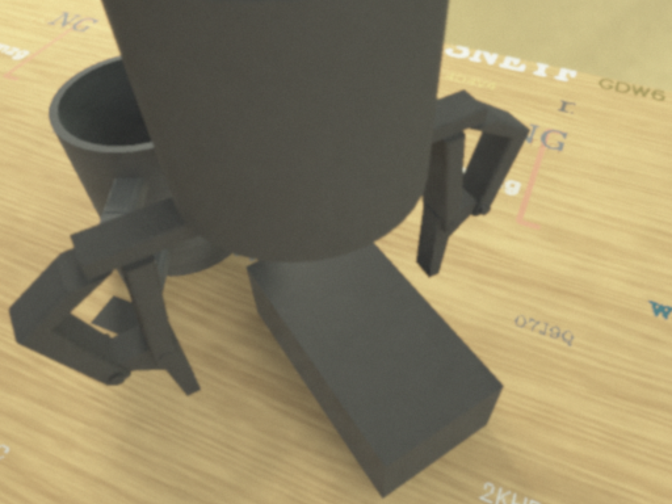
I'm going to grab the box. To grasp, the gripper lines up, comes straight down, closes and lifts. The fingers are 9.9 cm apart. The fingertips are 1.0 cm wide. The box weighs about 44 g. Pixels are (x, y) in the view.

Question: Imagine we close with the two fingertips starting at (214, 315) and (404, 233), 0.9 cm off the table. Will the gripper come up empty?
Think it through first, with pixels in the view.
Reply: Way in: clear.
The fingers overlap it by 2.5 cm from their tips.
Width at the pads: 5.1 cm
Once gripped, the pads press on it head-on.
Weight: about 44 g
Center of mass: (364, 344), 4.9 cm horizontally from the middle of where it's gripped
The pads can hold that.
Answer: No.
